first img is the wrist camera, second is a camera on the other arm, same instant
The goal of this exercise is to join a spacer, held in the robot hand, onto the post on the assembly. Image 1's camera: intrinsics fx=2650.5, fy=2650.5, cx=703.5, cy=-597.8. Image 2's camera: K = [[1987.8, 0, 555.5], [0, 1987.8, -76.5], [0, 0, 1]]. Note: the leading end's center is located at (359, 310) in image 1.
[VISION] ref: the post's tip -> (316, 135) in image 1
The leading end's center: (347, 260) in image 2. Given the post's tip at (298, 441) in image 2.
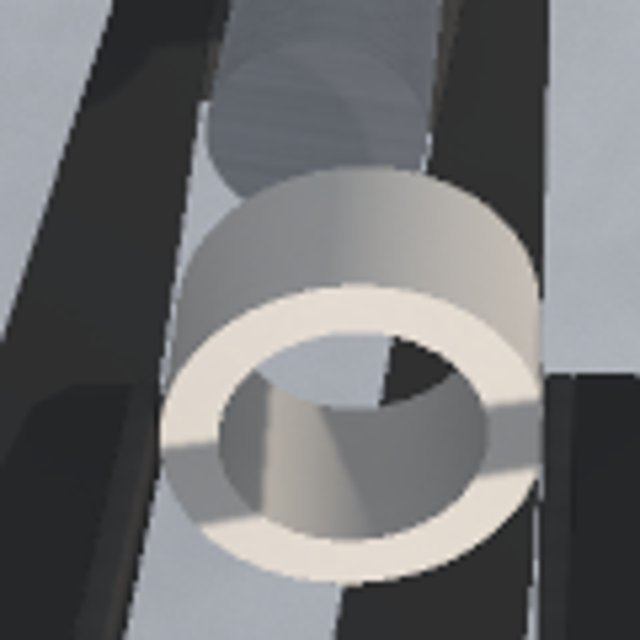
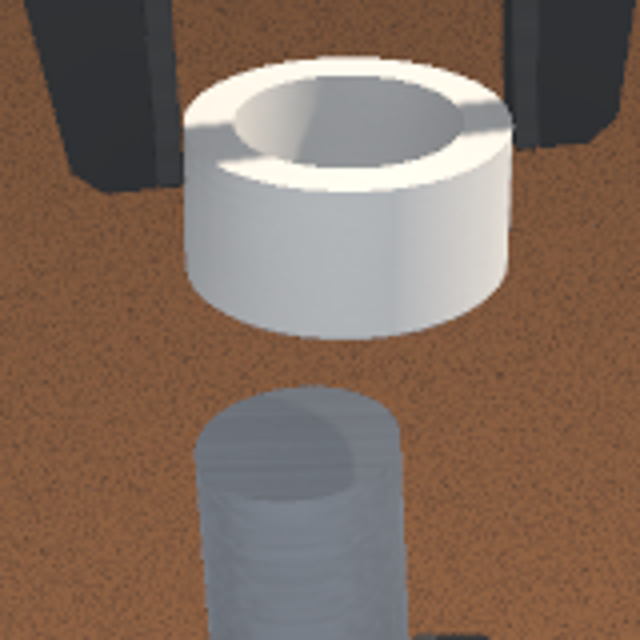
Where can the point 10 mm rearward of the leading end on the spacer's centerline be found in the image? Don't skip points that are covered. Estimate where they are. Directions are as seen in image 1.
(353, 435)
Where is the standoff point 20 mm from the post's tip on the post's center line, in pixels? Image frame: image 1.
(280, 358)
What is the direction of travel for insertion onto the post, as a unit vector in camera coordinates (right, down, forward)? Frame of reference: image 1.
[-0.03, -0.38, 0.93]
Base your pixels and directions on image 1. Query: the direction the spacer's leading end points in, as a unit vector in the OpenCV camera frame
[-0.09, -0.38, 0.92]
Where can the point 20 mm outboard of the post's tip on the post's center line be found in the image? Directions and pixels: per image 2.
(281, 178)
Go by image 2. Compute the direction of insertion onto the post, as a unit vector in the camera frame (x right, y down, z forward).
[0.01, 0.95, 0.32]
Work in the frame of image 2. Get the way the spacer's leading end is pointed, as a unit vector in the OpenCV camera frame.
[-0.04, 0.95, 0.31]
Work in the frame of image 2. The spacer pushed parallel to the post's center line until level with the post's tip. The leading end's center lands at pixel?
(357, 446)
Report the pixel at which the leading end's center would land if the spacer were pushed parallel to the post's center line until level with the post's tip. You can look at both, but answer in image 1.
(379, 155)
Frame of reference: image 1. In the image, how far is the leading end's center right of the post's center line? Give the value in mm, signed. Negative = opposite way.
+4.1
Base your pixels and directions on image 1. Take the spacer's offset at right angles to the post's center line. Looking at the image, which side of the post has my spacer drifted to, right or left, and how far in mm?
Right, 4.1 mm
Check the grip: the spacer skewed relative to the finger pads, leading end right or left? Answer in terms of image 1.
Left
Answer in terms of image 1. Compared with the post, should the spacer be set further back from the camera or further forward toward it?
Further forward
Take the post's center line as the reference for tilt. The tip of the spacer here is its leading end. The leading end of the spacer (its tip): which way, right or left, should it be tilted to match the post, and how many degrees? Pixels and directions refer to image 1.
Right, 3°
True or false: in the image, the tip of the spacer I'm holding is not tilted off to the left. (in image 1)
False
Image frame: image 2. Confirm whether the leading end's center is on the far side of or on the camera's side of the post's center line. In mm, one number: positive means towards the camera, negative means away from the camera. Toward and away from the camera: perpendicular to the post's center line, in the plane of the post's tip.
+1.3
